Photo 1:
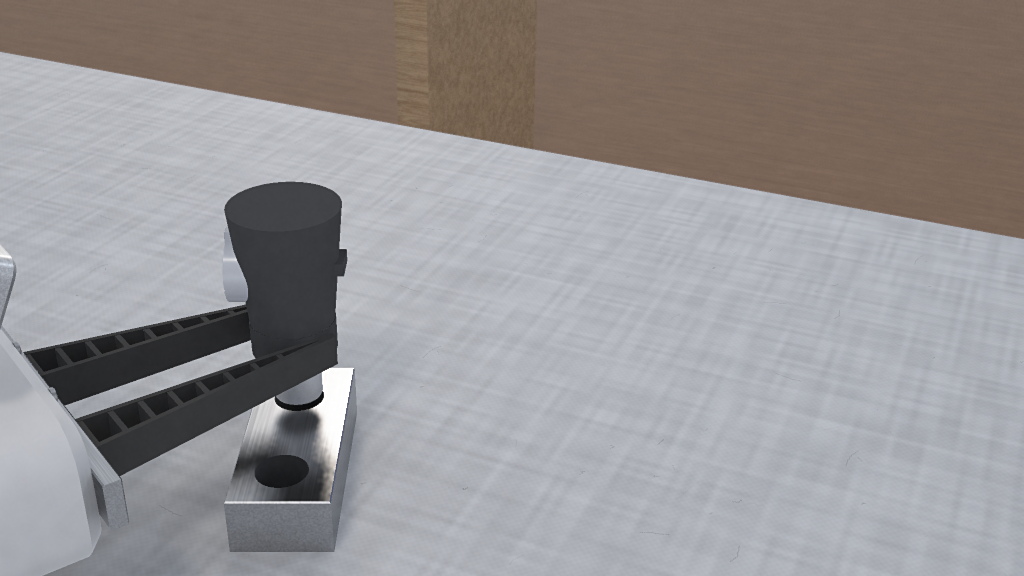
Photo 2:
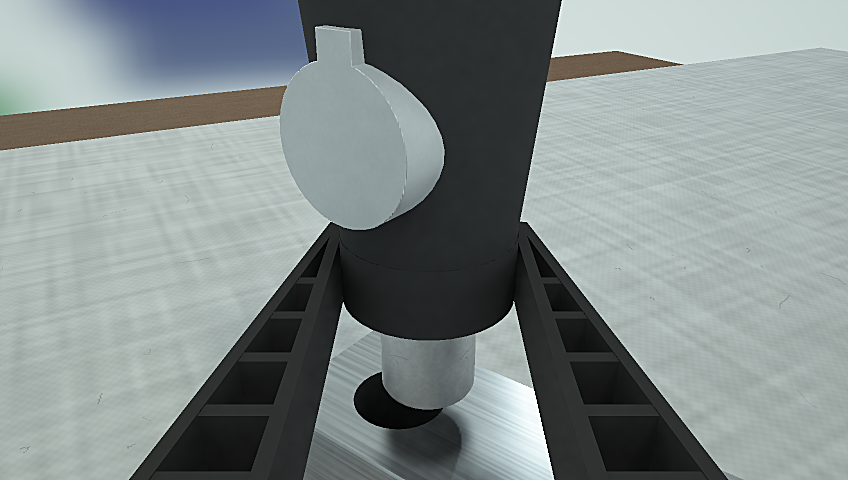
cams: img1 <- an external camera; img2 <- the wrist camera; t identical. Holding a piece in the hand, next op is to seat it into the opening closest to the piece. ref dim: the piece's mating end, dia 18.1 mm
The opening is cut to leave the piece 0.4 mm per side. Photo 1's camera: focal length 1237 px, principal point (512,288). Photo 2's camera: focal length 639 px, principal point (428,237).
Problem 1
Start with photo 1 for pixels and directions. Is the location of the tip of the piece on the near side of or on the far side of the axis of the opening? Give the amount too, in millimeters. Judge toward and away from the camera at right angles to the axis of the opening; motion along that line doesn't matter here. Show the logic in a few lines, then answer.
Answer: Photo 1: tip at (298,391), opening at (299,396)
Photo 2: tip at (428,380), opening at (399,397)
Let g be the gap along the axis, d the offset away from photo 1's camera, and s the offset to the right in photo 1
s ≈ -0.1 mm
In photo 1 it looks 1.9 mm out along the axis: 0.83 g + 0.55 d = 1.9
In photo 2 it looks 5.6 mm across the axis (right is positive): -0.87 d + 0.49 s = 5.6
Solving: g = 6.6 mm, d = -6.5 mm
Answer: near side, 6.5 mm
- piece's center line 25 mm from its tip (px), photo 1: (294,335)
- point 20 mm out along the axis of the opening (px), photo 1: (295,352)
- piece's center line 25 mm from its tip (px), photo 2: (428,268)
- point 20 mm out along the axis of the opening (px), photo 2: (398,314)
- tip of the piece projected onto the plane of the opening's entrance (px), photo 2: (428,406)
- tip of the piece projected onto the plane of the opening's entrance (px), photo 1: (300,406)
